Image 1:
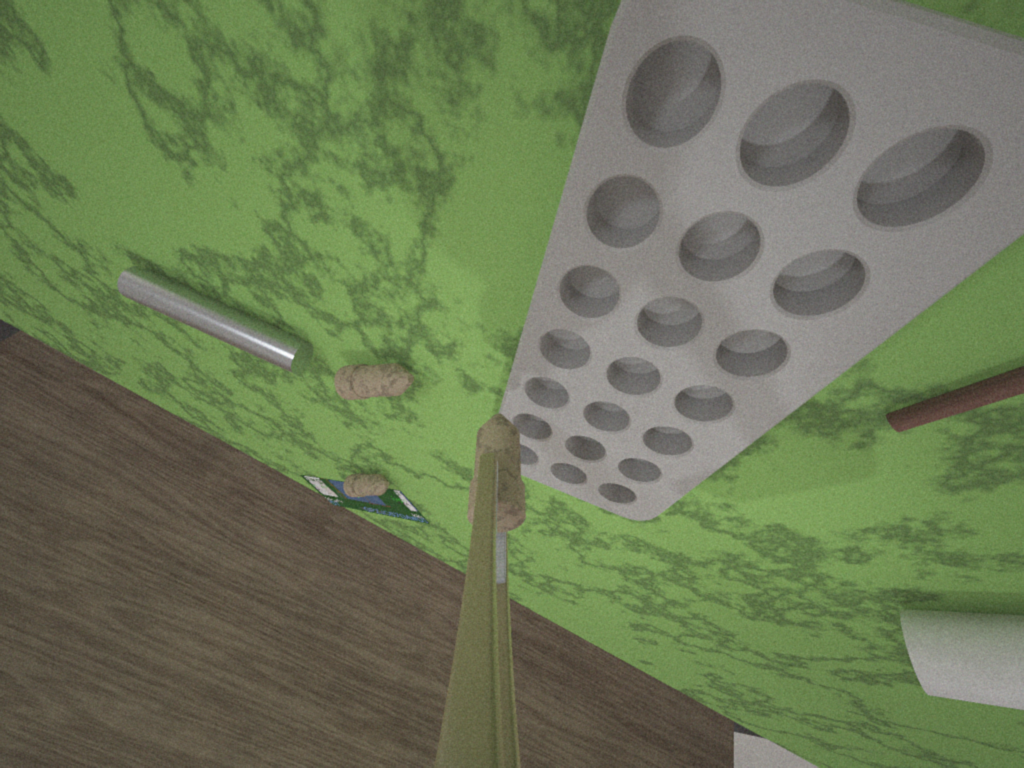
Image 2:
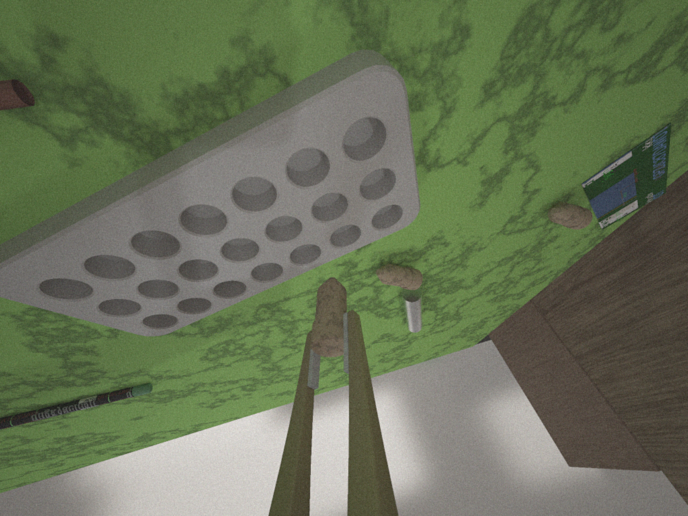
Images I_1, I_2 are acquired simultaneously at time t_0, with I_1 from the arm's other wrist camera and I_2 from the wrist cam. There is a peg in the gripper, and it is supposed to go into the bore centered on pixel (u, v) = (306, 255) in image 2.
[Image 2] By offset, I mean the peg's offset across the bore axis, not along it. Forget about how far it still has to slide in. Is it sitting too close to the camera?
No
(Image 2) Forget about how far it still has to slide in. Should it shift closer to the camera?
Yes
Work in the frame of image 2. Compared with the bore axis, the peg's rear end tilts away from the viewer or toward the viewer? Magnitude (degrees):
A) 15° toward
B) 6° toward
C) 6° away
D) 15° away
A
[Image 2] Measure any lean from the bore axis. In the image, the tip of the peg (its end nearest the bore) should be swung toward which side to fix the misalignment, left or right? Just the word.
left
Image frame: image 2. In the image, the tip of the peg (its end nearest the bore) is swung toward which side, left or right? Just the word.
right
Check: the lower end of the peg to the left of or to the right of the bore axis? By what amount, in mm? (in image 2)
right, 10 mm
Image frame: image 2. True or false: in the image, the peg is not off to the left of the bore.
True
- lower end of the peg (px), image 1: (498, 417)
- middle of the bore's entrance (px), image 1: (545, 394)
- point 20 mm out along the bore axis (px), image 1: (529, 436)
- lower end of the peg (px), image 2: (332, 279)
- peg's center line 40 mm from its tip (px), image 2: (330, 344)
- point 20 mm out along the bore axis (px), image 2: (314, 286)
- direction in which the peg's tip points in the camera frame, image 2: [0.00, -0.68, 0.74]
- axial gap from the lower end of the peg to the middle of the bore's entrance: 12 mm
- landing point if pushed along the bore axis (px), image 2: (326, 261)
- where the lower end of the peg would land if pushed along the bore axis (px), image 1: (510, 393)
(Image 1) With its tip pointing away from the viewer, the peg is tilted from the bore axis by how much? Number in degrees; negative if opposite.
12
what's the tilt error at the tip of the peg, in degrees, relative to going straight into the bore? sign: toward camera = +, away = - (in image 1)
-12°
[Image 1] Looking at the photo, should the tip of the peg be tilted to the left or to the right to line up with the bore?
To the right.
